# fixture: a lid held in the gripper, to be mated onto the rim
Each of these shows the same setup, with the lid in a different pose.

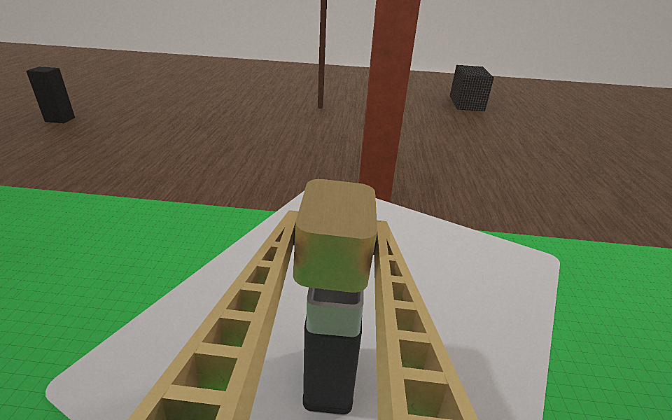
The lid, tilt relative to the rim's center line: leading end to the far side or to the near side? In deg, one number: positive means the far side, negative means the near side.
-2.8
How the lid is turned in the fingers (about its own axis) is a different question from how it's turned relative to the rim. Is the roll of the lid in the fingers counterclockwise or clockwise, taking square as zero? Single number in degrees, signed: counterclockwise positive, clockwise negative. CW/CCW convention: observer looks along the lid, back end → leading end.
0.0
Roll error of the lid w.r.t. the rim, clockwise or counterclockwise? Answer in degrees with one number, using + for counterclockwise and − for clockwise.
0.0
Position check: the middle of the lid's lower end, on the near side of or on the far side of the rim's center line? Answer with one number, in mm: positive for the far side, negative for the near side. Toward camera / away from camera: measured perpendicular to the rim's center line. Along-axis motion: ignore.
1
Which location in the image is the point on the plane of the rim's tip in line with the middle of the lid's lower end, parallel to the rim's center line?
(331, 273)
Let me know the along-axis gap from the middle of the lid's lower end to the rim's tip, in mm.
10

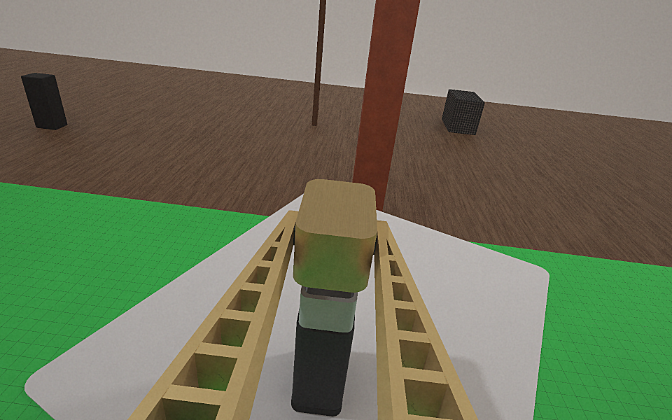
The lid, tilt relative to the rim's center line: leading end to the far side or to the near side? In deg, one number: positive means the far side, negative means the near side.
0.0
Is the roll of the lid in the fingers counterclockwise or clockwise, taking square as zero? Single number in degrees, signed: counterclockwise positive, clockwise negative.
0.0
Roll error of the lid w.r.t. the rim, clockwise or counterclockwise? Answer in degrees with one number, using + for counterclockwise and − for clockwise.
0.0
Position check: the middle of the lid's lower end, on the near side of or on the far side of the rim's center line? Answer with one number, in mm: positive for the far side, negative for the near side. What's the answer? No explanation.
0
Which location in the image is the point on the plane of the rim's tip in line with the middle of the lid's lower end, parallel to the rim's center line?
(331, 271)
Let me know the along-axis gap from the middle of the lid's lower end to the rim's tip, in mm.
8

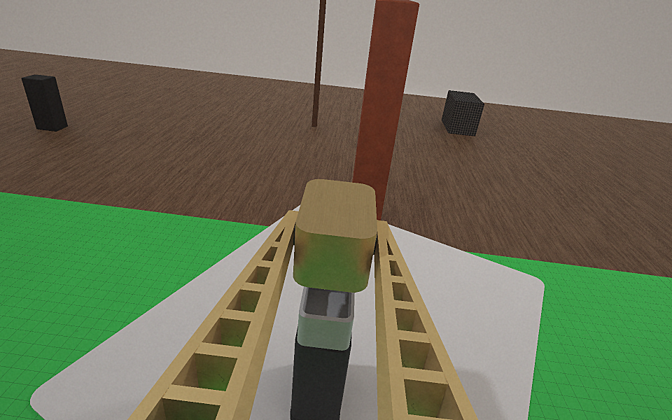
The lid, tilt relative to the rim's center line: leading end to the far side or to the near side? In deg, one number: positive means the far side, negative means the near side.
0.0
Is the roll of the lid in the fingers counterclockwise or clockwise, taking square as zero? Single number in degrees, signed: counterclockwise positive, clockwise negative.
0.0
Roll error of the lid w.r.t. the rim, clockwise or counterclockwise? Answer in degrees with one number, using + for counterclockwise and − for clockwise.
0.0
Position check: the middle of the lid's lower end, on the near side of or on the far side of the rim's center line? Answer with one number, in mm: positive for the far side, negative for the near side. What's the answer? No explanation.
0
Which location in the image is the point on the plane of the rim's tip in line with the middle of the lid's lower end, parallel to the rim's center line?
(329, 289)
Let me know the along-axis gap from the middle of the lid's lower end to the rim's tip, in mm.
19

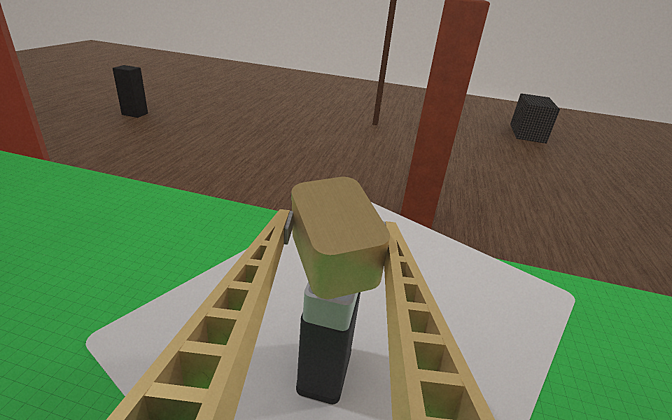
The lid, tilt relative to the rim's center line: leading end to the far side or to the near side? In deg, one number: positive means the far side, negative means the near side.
8.7
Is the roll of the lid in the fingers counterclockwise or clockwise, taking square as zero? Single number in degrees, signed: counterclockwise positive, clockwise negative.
22.8
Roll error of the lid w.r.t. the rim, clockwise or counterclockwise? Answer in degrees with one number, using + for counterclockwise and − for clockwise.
32.2
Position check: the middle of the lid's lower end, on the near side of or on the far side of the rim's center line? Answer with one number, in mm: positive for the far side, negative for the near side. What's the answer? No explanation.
-14
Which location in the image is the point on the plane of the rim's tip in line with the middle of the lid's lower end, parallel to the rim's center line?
(330, 294)
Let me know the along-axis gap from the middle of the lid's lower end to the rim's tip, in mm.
23

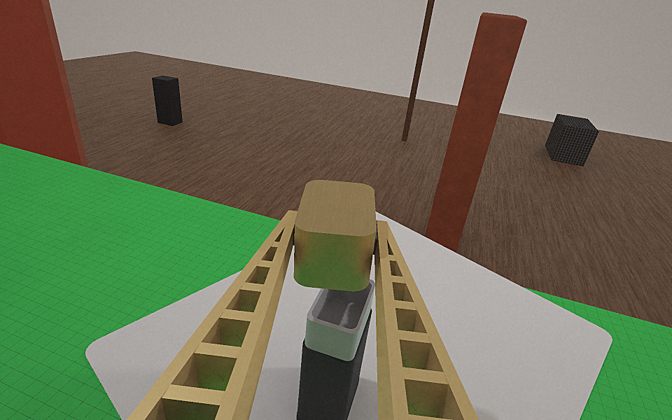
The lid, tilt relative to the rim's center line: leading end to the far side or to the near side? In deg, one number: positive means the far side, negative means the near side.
-0.5
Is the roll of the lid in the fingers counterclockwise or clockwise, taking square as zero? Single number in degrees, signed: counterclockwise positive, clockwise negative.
0.0
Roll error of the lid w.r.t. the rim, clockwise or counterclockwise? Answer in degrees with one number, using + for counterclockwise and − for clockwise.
14.3
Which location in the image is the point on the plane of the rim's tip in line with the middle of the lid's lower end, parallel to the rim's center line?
(328, 297)
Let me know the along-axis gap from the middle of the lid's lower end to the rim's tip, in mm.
24

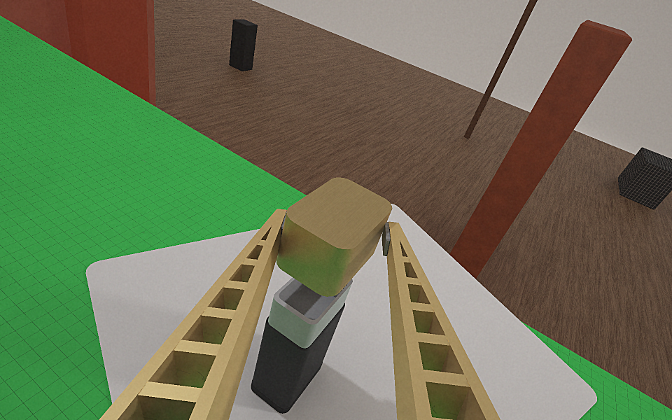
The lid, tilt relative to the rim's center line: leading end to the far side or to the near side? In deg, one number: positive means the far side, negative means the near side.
0.0
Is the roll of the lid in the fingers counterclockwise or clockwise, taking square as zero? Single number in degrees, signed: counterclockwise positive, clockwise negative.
-26.8
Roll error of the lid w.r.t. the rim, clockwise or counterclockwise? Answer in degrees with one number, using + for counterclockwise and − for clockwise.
0.0
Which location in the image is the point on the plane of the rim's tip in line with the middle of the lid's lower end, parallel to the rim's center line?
(317, 288)
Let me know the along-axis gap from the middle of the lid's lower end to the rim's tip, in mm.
22

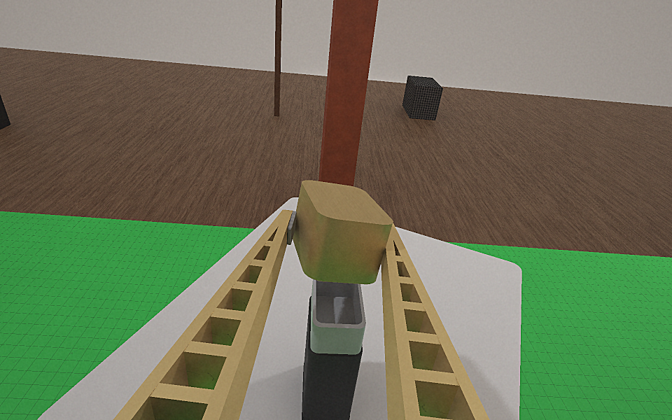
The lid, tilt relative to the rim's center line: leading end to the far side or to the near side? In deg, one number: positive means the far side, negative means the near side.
-12.4
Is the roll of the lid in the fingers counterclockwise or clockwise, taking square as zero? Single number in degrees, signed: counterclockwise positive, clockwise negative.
17.0
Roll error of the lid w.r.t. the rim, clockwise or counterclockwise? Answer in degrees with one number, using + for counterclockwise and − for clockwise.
10.2
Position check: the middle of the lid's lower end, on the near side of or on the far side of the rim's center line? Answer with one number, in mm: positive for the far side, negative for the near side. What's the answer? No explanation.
-4
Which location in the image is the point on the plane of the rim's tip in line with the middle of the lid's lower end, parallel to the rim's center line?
(325, 301)
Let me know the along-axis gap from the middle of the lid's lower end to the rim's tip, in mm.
27

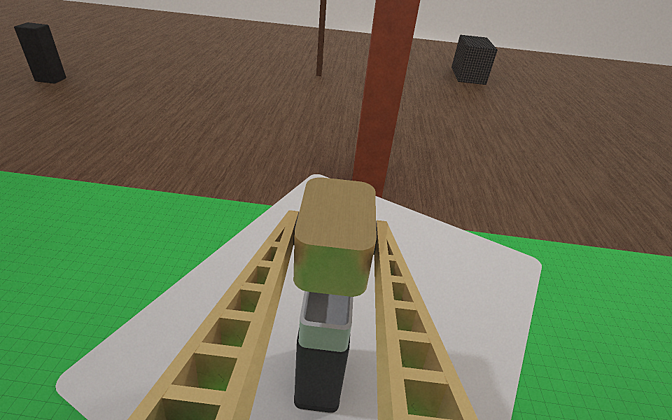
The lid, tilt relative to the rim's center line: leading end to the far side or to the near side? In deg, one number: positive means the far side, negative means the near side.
-0.1
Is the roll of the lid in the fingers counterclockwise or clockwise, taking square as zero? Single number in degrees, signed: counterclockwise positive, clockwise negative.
0.0
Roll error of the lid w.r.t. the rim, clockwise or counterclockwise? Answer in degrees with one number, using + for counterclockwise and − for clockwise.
0.0
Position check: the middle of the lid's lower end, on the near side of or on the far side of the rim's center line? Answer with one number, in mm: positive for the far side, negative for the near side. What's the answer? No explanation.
0
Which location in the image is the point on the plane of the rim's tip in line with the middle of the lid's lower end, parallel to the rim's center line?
(328, 294)
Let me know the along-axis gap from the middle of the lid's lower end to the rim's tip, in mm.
26
